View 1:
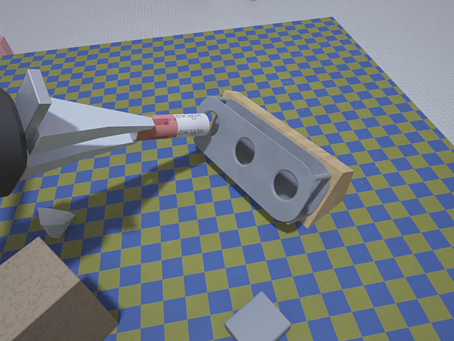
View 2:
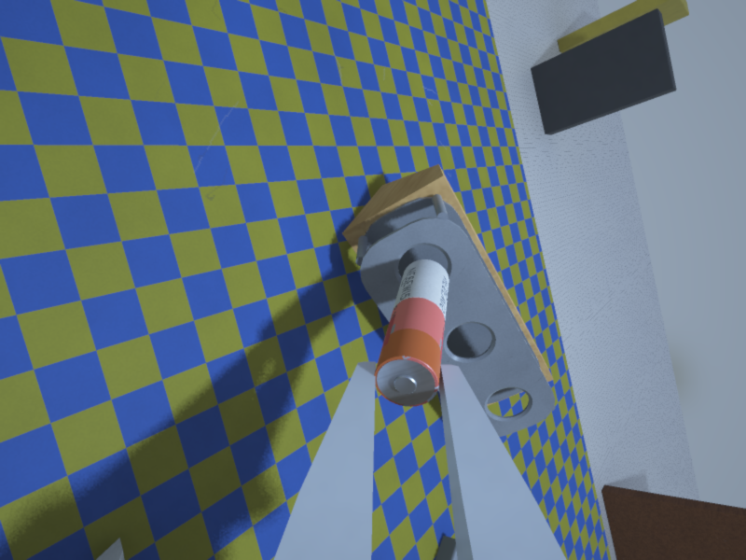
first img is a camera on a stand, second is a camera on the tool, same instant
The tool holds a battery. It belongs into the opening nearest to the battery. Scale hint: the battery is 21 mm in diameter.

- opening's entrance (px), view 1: (209, 124)
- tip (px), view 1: (203, 124)
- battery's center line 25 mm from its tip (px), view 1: (180, 125)
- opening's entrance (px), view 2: (423, 268)
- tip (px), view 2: (425, 279)
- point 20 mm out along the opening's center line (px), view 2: (426, 290)
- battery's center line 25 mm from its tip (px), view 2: (420, 308)
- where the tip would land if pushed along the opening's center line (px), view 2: (424, 270)
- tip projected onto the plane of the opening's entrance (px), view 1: (210, 124)
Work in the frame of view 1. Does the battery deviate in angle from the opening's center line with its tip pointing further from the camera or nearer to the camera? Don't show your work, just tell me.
nearer
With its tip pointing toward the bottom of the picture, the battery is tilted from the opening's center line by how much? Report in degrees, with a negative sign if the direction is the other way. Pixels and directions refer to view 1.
-4.5
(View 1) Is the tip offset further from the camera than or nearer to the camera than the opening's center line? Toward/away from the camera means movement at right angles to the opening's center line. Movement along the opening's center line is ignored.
nearer
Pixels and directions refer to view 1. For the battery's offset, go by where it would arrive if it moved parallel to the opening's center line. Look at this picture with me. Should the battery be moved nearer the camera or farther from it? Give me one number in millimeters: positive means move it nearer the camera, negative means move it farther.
-1 mm
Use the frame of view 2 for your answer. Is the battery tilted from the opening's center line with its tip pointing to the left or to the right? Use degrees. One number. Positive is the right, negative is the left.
9.7
